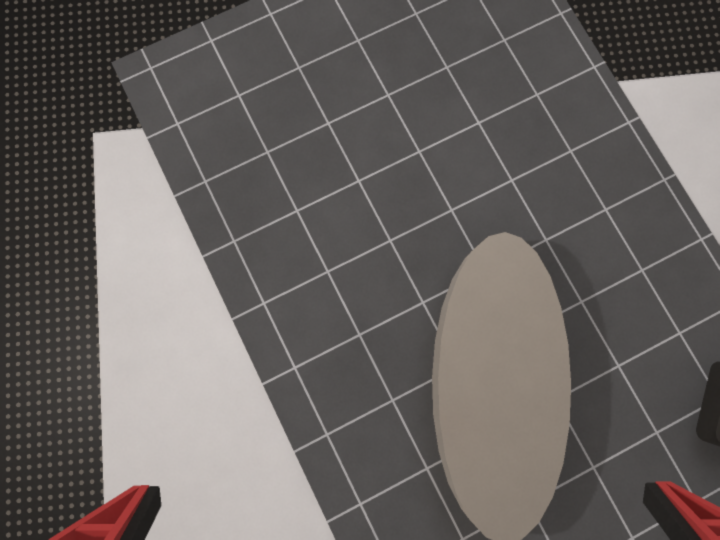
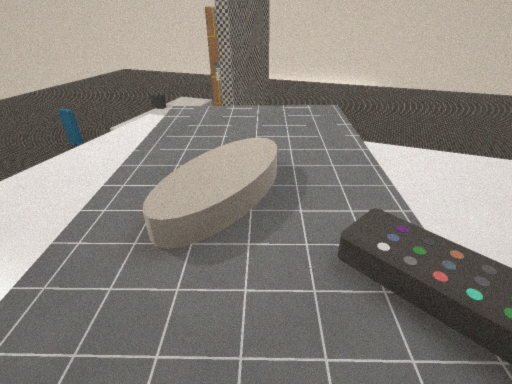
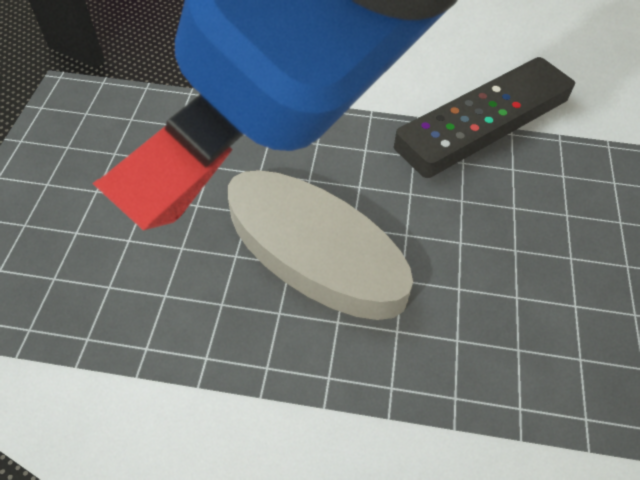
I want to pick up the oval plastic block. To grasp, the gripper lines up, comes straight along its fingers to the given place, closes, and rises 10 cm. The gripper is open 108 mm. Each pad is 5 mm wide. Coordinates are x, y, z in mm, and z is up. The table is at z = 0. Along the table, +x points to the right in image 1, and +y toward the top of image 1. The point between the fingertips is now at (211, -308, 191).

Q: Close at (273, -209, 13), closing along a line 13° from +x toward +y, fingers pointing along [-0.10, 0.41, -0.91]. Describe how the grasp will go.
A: It slips out of the fingers as they lift.
